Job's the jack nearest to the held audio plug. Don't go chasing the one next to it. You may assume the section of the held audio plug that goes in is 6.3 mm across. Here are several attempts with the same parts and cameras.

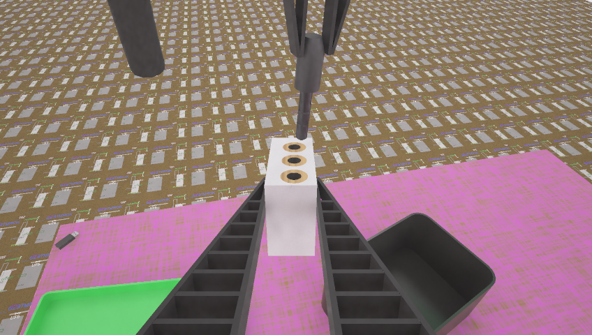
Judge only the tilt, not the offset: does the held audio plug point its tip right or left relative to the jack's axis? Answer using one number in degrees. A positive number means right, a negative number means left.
-5
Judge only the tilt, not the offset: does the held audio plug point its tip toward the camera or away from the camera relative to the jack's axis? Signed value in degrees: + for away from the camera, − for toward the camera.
+11
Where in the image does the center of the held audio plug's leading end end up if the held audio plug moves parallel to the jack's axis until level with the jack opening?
(301, 145)

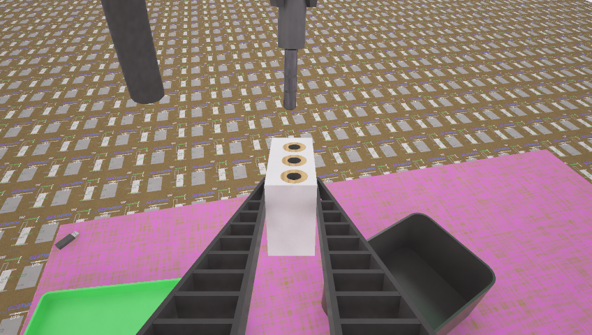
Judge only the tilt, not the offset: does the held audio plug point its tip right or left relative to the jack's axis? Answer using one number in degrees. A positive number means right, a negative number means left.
-2
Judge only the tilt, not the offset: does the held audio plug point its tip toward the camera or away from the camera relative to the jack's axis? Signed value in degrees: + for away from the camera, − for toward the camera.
+1
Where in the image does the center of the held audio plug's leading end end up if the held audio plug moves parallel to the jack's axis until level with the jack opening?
(290, 148)
